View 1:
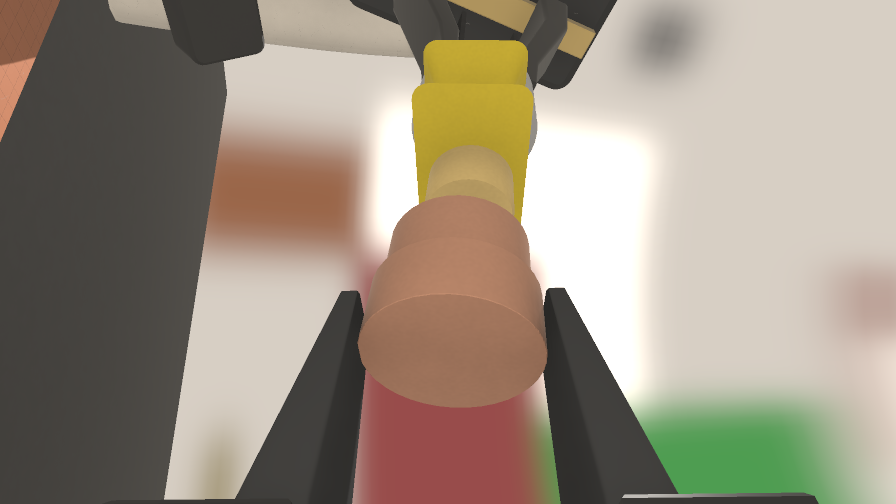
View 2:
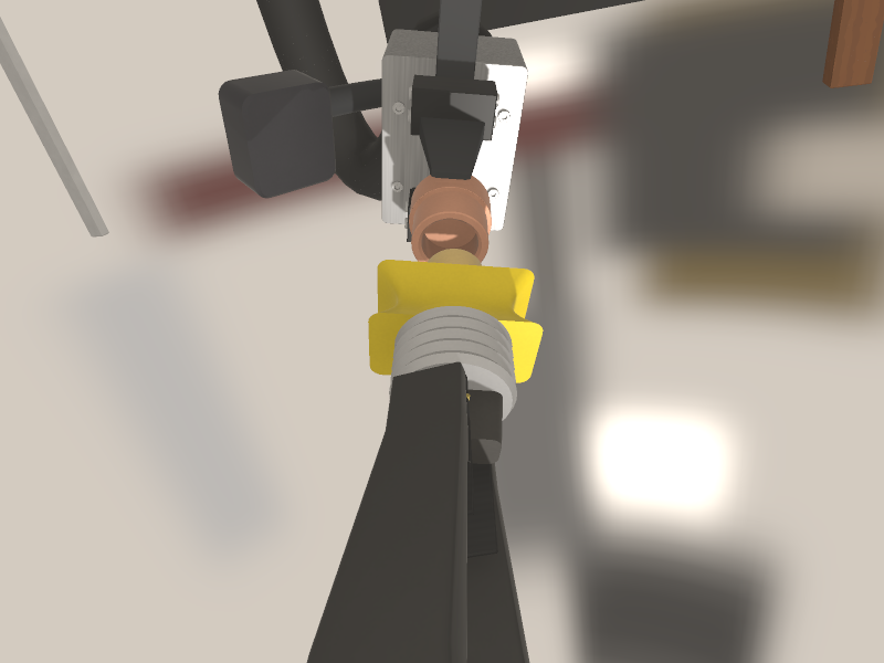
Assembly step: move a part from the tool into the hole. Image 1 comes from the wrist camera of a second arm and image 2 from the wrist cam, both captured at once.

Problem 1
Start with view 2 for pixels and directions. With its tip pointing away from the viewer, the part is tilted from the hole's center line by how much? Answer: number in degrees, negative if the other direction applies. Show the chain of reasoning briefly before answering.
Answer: If it were straight, the part would be seen about 38° from end-on
It's seen about 38° from end-on
Its tail end leans 38 - 38 = 0°
Answer: 0

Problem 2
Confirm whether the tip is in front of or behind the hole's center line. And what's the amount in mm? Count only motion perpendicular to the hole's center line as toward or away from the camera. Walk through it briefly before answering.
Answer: View 2: tip at [453, 271], hole at [449, 245]
View 1: tip at [468, 215], hole at [459, 249]
Let g be the gap along the axis, d the offset away from view 2's camera, and s the offset to the right in view 2
s ≈ 1.3 mm
In view 2 it looks 8.0 mm out along the axis: 0.58 g + 0.82 d - 0.01 s = 8.0
In view 1 it looks 1.3 mm across the axis (right is positive): 1.0 d - 0.02 s = 1.3
Solving: g = 11.9 mm, d = 1.3 mm
Answer: 1.3 mm behind
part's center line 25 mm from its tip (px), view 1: [472, 149]
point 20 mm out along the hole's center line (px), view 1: [464, 186]
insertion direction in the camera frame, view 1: [-0.07, 0.68, -0.73]
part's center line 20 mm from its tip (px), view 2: [453, 315]
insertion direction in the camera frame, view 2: [0.02, -0.70, 0.72]
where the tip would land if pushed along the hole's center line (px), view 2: [453, 249]
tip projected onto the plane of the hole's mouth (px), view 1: [466, 255]
